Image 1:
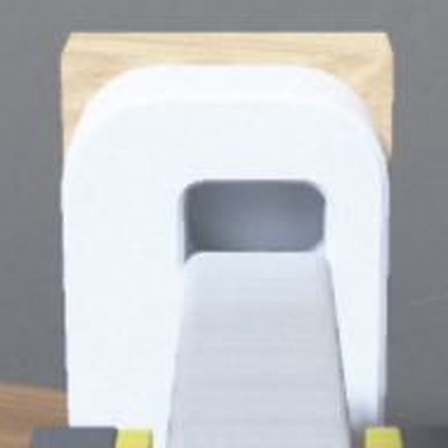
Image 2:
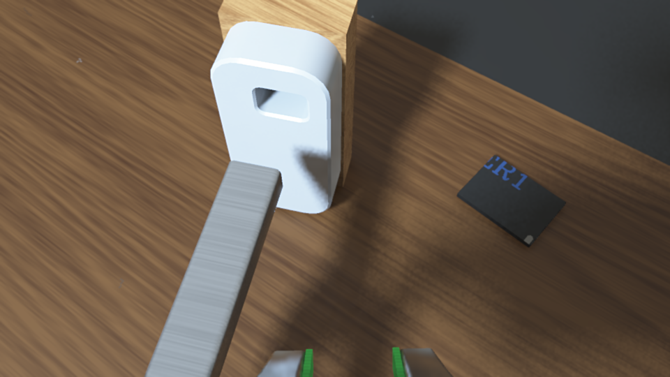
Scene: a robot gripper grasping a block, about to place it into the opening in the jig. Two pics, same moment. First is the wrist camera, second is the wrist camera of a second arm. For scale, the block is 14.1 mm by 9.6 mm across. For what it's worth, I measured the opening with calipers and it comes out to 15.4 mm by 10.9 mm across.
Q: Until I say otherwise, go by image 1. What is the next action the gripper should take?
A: It's lined up and straight, so push it straight in.
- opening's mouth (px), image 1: (255, 235)
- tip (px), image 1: (258, 299)
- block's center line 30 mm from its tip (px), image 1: (258, 406)
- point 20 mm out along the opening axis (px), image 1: (254, 289)
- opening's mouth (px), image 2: (281, 105)
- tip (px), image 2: (256, 173)
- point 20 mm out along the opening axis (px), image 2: (260, 161)
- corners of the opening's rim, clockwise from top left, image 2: (253, 87), (306, 97), (307, 122), (257, 112)
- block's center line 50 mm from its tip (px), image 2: (190, 355)
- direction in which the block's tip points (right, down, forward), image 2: [0.23, -0.82, 0.52]
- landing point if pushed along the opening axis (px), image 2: (282, 104)
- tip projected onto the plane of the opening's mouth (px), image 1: (258, 232)
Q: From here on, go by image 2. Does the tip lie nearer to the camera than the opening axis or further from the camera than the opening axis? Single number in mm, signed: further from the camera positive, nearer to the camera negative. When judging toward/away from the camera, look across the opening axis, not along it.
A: 0
